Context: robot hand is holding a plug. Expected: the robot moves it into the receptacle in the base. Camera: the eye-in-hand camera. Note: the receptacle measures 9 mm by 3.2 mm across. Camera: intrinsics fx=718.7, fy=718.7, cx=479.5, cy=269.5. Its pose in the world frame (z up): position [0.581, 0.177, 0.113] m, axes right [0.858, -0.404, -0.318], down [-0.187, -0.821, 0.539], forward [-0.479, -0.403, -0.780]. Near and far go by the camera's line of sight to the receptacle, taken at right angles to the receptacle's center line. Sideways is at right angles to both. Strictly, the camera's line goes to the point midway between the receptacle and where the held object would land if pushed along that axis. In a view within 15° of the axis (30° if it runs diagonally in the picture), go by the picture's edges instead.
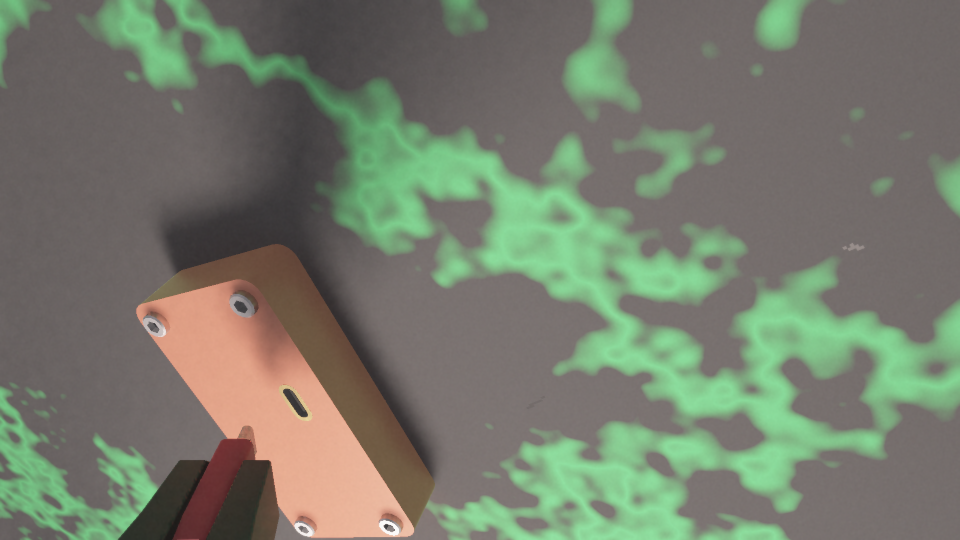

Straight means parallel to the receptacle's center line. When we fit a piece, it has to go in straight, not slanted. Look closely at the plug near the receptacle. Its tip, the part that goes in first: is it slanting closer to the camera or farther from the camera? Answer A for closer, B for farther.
B
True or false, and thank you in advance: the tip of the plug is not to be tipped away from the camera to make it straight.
True
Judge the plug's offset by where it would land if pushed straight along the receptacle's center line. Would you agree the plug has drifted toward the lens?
No
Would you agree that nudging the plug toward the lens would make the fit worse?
No
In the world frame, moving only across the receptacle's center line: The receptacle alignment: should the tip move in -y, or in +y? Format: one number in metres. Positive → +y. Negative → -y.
+0.0001
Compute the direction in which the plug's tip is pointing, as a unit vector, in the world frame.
[-0.35, -0.01, -0.94]
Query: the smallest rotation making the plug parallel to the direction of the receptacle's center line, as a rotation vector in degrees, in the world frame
[1, -21, 0]
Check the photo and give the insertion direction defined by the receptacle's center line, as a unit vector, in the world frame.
[0.00, 0.00, -1.00]
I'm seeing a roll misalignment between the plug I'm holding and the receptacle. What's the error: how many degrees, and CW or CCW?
24° CW
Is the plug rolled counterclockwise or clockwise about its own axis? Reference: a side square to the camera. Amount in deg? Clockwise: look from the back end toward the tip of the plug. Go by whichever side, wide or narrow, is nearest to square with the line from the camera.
27° counterclockwise
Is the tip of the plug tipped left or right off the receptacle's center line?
left
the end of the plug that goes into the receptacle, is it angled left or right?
left
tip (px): (249, 439)
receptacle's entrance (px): (295, 403)
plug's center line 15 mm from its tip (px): (228, 486)
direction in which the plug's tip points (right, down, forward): [0.00, -0.43, 0.90]
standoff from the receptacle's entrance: 0.0110 m
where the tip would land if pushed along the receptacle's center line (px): (276, 405)
